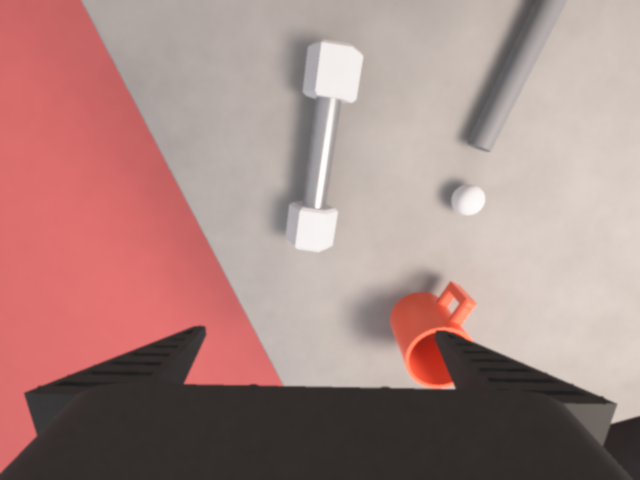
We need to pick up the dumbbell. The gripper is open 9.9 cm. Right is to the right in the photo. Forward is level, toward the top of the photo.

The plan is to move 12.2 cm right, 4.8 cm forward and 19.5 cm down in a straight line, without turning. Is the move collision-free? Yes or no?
Yes
